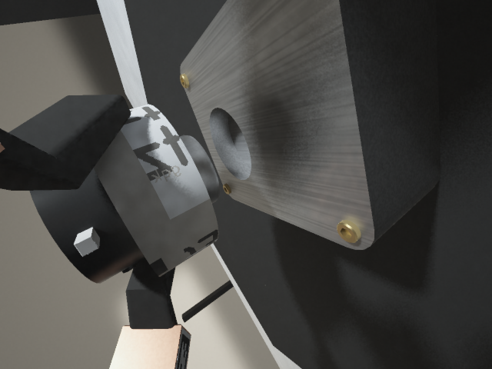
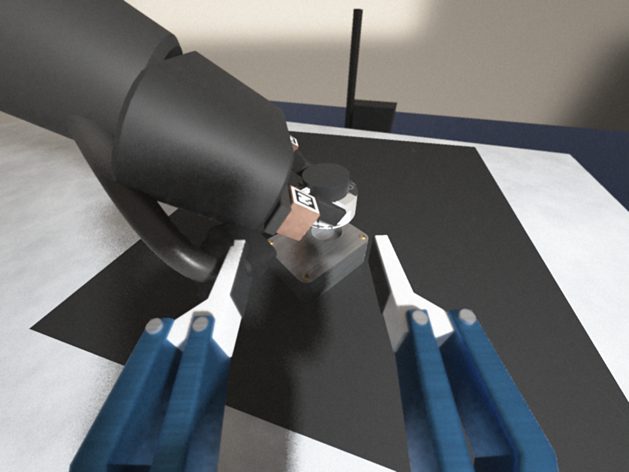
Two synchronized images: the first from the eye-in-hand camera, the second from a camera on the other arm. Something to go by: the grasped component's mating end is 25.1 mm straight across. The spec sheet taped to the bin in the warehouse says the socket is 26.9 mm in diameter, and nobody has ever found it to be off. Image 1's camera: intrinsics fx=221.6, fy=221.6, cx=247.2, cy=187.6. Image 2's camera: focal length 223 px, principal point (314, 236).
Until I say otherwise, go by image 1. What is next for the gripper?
Swing the grasped component's tail end 2 deg away from the camera, pivoting on its tip. Move the grasped component 3.3 mm up in the image and 2.7 mm towards the camera. Then slide it straight in.
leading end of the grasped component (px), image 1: (201, 168)
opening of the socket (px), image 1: (228, 146)
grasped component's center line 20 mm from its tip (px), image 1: (144, 194)
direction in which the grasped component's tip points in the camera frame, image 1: [0.79, -0.44, 0.43]
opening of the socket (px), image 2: (326, 230)
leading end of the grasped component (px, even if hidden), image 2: (325, 216)
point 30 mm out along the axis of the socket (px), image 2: (327, 201)
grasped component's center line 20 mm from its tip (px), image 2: (325, 197)
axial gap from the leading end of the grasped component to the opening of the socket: 11.9 mm
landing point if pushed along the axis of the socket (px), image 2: (325, 227)
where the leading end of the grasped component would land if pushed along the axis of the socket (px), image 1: (229, 155)
